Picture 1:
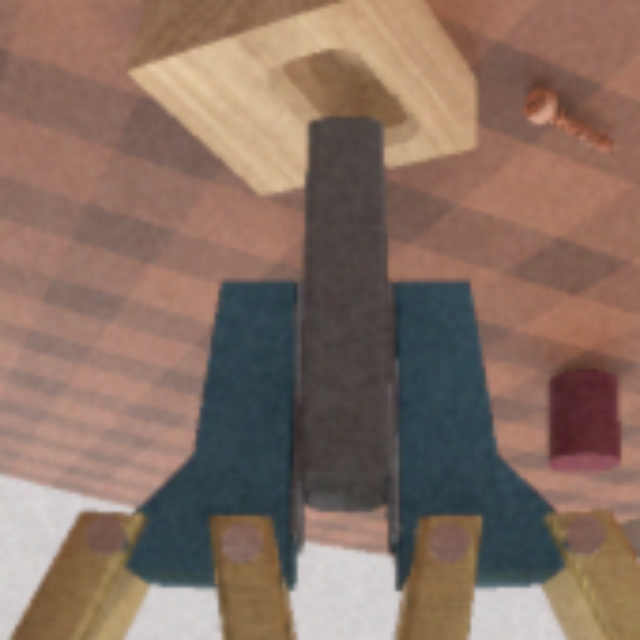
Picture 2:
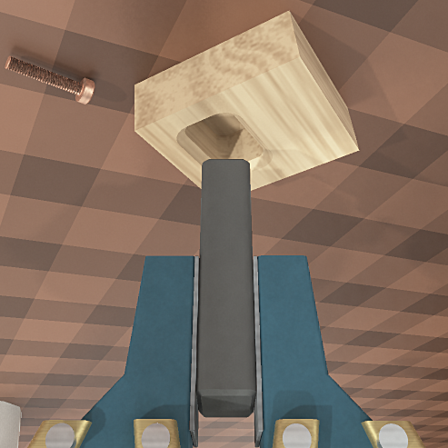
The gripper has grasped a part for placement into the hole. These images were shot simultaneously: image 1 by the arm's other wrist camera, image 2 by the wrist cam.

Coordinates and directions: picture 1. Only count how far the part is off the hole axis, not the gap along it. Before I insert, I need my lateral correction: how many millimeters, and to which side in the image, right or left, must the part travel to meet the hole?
0.8 mm, left

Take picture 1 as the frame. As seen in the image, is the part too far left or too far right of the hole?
Too far right

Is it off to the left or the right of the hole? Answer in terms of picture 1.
right

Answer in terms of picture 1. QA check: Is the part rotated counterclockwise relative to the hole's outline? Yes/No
No

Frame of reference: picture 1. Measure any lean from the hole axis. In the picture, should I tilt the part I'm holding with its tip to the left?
No

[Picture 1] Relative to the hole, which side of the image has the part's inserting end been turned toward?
Left
